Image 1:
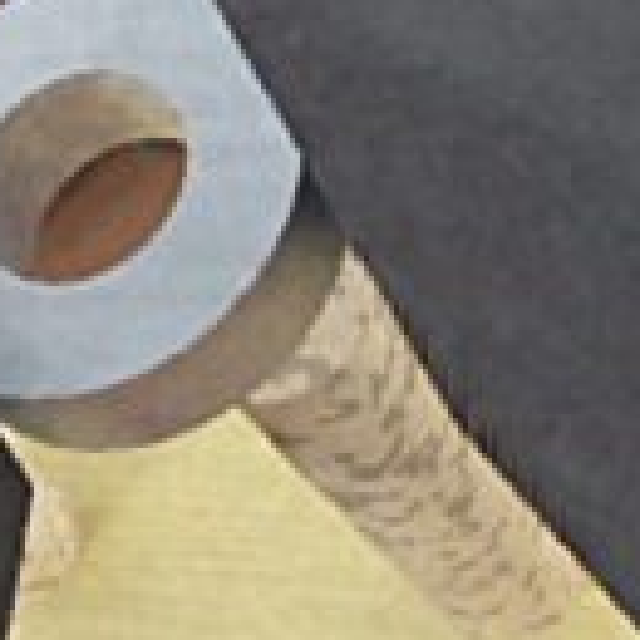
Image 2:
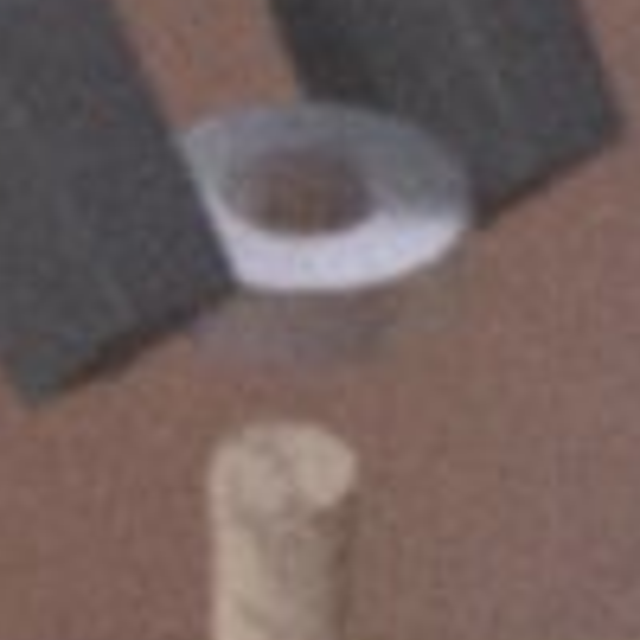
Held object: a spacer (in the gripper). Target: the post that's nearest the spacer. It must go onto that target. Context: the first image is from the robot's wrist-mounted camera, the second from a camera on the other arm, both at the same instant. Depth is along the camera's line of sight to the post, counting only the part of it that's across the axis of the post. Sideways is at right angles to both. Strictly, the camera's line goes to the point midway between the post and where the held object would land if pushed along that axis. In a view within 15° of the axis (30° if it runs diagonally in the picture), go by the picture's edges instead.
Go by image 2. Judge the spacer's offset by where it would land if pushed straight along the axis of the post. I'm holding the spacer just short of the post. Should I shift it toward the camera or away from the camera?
I should shift it toward the camera.

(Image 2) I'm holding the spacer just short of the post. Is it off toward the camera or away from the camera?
It's off away from the camera.

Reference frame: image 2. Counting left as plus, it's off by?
-1.3 mm

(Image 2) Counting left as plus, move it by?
1.3 mm

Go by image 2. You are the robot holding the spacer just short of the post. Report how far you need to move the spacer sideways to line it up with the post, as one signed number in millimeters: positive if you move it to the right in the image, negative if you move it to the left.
-1.3 mm
